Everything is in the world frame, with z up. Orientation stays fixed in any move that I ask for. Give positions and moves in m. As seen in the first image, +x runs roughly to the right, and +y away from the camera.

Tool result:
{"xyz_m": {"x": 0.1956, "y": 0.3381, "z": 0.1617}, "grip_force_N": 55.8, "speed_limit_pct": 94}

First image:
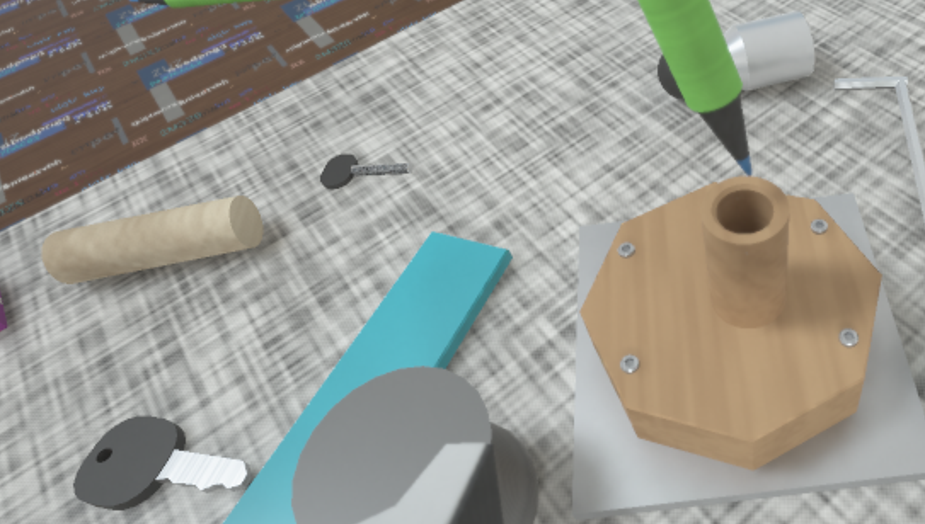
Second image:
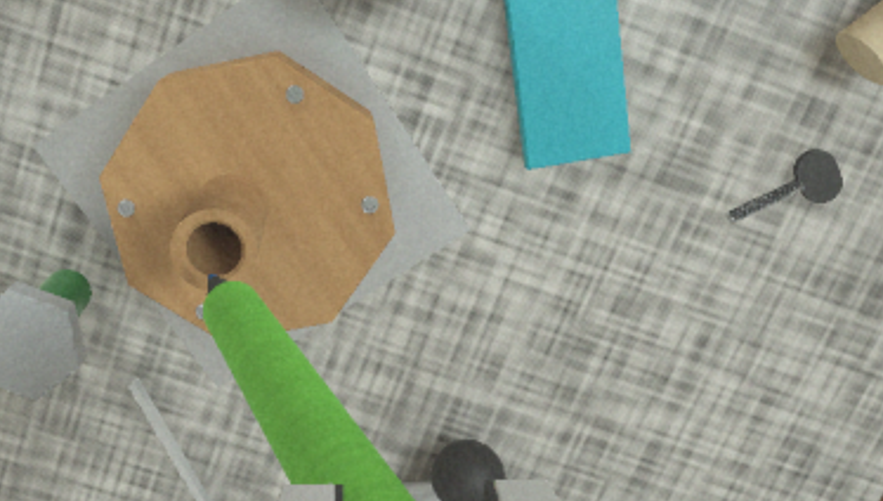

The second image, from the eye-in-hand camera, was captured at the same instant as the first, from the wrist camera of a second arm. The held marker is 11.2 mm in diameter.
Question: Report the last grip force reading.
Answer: 55.8 N
